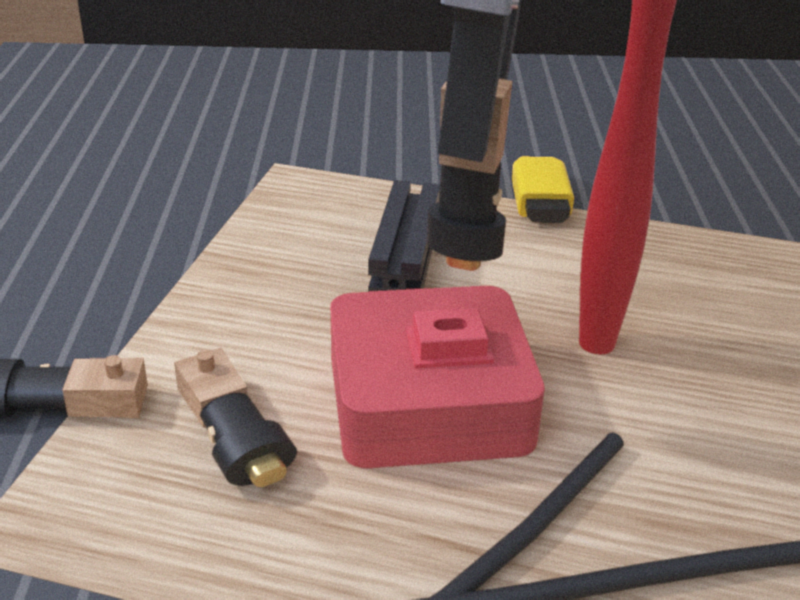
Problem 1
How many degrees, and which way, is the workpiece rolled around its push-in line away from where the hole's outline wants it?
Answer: 25° clockwise.
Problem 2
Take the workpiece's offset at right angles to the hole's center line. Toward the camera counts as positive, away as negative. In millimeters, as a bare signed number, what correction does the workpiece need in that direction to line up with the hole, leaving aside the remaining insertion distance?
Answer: -1.9
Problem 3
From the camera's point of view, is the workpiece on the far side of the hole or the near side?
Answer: The near side
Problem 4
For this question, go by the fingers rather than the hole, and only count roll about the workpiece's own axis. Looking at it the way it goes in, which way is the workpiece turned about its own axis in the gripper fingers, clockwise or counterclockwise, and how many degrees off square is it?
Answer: 5° clockwise
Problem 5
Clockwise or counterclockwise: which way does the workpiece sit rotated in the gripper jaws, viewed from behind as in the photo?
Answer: Clockwise
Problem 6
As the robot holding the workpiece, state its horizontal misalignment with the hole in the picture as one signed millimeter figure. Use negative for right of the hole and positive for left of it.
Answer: -2.8 mm
